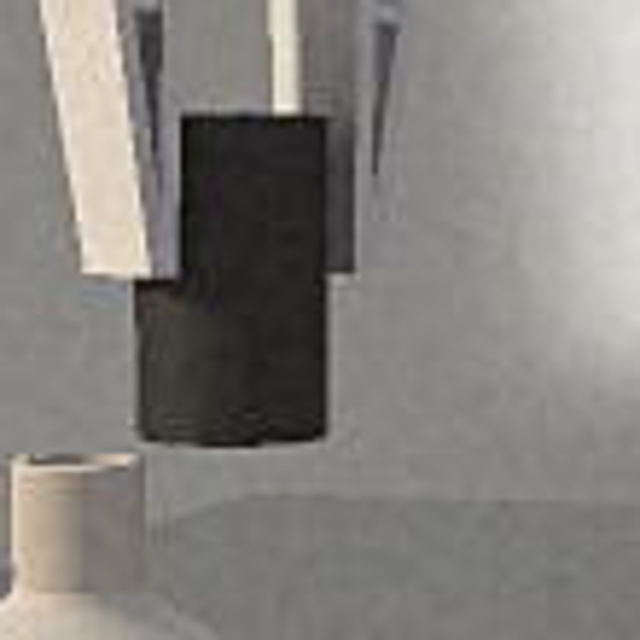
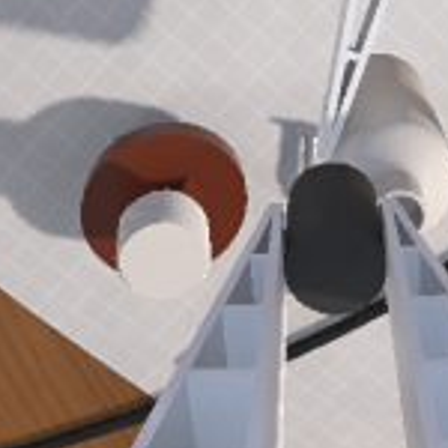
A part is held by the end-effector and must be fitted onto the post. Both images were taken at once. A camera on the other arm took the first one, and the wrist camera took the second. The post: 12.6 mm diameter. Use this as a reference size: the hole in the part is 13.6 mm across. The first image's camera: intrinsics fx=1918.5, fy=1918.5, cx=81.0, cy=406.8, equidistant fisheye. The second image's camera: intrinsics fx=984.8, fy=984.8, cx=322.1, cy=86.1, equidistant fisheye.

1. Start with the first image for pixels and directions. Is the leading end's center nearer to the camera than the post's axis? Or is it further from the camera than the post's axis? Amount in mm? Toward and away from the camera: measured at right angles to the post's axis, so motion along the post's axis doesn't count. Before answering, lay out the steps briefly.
The first image: leading end at [232, 436], post at [78, 460]
The second image: leading end at [332, 203], post at [399, 217]
Let g be the gap along the axis, d the offset away from the first image's camera, and s the offset to the right in the first image
s ≈ 14.6 mm
In the first image it looks 2.0 mm out along the axis: 0.99 g + 0.12 d = 2.0
In the second image it looks -5.7 mm out along the axis: 0.42 g + 0.75 d - 0.51 s = -5.7
Solving: g = 1.9 mm, d = 1.3 mm
=> 1.3 mm further
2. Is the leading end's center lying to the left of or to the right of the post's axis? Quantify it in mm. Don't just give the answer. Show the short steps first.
Leading end at [232, 436], post at [78, 460]
Gap along the axis ≈ 1.9 mm
Pushed straight on, it lands at [232, 457]
Its miss has a component of 154.9 px to the right
Scale that way ≈ 10.57 px/mm
Offset = 154.9 / 10.57 = 14.7 mm
=> 14.7 mm right
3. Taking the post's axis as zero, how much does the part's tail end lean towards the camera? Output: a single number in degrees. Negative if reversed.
0
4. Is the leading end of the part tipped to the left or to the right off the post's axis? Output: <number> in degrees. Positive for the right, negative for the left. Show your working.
Leading end at [232, 436]
30 mm back along its center line: [230, 119]
If it were straight, that would be at [230, 119]
The difference has a component of 0.0 px to the right
At about 10.61 px/mm, that's 0.0 / 10.61 = 0.0 mm
Its tail end leans asin(0.0 / 30) = 0° that way
=> 0
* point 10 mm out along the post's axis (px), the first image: [76, 354]
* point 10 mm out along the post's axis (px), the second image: [403, 238]
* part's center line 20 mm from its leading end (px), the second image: [334, 245]
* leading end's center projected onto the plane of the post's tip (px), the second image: [332, 199]
